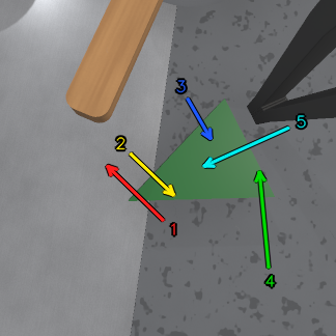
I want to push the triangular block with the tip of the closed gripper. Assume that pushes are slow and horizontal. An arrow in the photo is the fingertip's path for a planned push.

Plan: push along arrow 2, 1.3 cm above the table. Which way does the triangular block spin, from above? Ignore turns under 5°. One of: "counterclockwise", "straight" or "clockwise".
counterclockwise
